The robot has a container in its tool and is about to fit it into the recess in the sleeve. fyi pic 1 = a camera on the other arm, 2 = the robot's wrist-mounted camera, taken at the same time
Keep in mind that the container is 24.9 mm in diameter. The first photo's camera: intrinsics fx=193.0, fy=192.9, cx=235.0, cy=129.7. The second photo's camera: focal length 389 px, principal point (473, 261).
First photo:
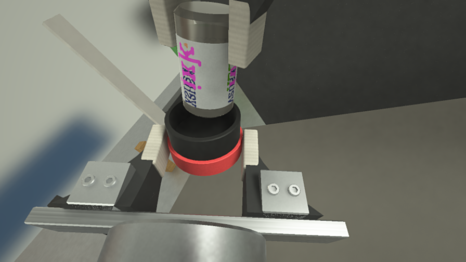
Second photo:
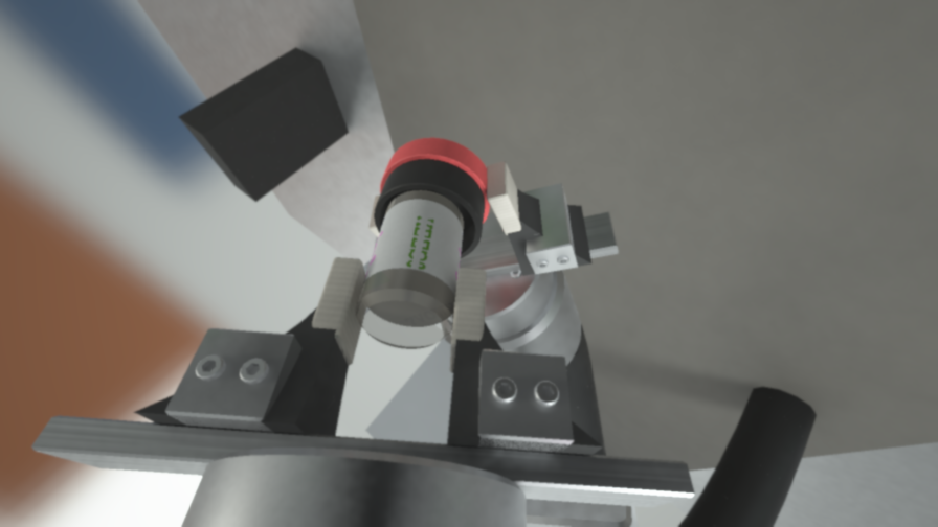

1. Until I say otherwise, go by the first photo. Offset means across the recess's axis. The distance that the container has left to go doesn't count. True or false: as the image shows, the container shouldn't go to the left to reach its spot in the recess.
False

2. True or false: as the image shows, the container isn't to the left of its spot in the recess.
True

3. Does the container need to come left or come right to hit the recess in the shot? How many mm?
Left, 3.2 mm

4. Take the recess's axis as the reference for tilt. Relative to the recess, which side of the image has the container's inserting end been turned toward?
Left

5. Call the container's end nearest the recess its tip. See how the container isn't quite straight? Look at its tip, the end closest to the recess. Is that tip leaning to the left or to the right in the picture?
Left

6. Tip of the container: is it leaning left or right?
Left.

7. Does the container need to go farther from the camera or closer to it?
Closer to the camera, by 4.8 mm.

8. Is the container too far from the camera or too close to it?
Too far from the camera, by 4.8 mm.
